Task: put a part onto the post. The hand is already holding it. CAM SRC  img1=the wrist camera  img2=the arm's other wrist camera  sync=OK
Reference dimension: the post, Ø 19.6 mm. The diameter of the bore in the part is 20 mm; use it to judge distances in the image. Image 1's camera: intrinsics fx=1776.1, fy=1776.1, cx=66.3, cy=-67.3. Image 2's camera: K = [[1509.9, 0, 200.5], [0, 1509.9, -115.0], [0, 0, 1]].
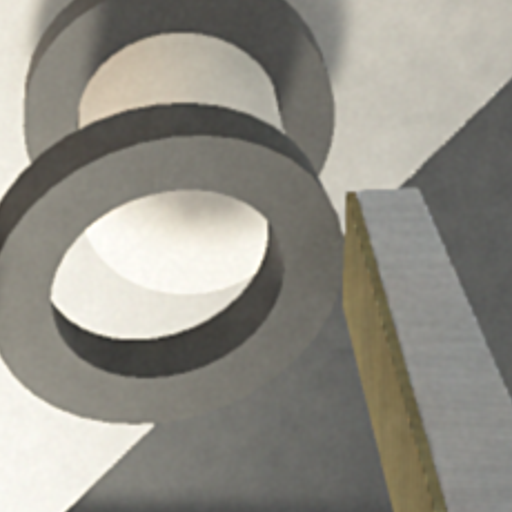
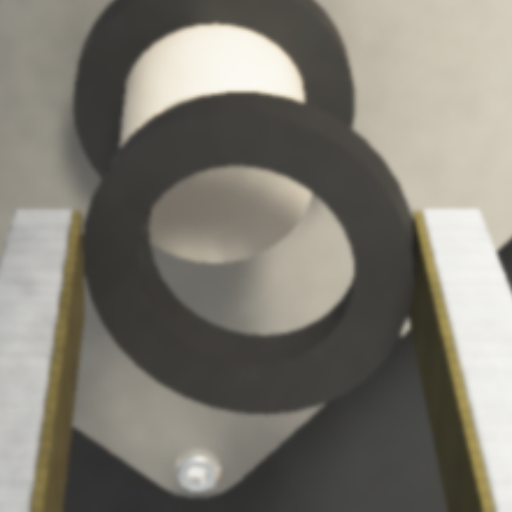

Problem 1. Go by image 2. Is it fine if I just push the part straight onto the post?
Not yet. Swing the part's back end 10 deg to the right and 6 deg away from the viewer, pivoting on its leading end. Shift the part 3.4 mm to the left and 1.3 mm toward the viewer. Then push it straight on.
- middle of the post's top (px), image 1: [188, 203]
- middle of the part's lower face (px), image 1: [155, 248]
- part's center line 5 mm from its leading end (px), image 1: [168, 286]
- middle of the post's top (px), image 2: [215, 180]
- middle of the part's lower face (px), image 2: [252, 240]
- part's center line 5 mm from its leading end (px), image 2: [244, 266]
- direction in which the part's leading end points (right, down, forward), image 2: [0.18, -0.26, 0.95]
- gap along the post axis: 8.7 mm
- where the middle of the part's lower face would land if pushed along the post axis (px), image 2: [250, 189]
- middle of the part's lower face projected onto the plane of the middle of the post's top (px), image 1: [150, 194]
